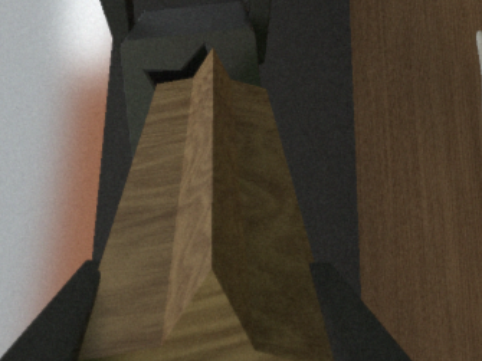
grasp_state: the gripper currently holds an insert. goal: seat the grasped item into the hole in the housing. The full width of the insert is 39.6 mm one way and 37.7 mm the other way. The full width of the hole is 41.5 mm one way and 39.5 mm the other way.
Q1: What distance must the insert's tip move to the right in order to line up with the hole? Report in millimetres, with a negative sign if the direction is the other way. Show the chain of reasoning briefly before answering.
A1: Tip at (210, 104), hole at (193, 98)
Gap along the axis ≈ 22.2 mm
Pushed straight in, it lands at (211, 85)
Its miss has a component of 16.5 px to the right
Scale that way ≈ 2.5 px/mm
Offset = 16.5 / 2.5 = 6.6 mm
=> -6.6
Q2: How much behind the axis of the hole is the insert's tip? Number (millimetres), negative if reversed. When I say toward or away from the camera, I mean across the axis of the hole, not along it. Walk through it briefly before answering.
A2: Tip at (210, 104), hole at (193, 98)
Gap along the axis ≈ 22.2 mm
Pushed straight in, it lands at (211, 85)
Its miss has a component of 14.0 px toward the viewer
Scale that way ≈ 2.49 px/mm
Offset = 14.0 / 2.49 = 5.6 mm
=> -5.6
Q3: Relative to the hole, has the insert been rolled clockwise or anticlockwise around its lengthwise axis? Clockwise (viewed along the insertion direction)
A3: anticlockwise
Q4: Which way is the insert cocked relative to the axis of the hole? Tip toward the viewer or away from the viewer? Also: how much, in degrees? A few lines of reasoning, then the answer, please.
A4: If it were straight, the insert would be seen about 19° from end-on
It's seen about 19° from end-on
Its back end leans 19 - 19 = 0°
=> 0°
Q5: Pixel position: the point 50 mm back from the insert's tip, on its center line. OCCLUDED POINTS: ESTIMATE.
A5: (209, 164)
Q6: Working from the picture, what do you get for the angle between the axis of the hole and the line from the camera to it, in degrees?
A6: 18°
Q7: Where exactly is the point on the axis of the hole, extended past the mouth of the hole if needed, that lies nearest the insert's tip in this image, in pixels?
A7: (191, 118)
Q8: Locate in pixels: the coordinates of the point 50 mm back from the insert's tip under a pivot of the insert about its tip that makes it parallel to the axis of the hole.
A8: (210, 164)
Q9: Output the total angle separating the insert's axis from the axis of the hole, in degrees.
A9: 0°
